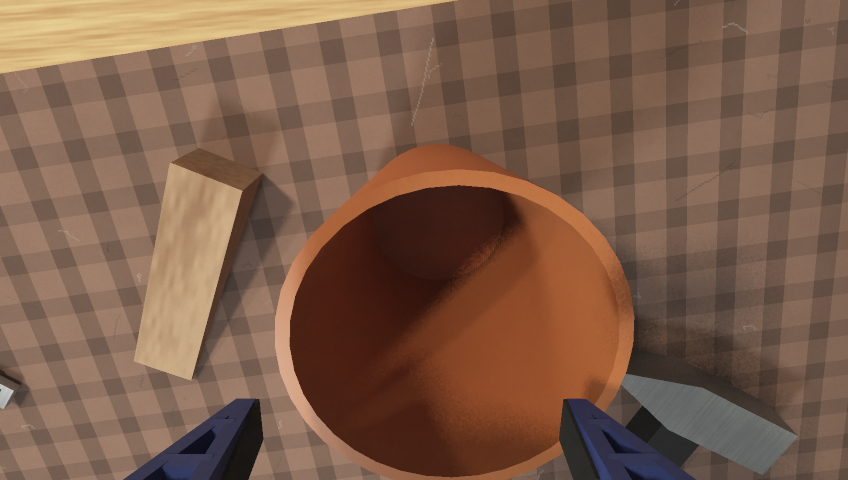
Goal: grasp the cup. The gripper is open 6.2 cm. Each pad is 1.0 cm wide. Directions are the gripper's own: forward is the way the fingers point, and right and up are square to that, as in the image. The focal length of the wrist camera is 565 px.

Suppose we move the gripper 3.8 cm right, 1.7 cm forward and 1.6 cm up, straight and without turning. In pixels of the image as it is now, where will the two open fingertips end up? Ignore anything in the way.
(442, 313) and (713, 314)

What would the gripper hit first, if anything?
Nothing
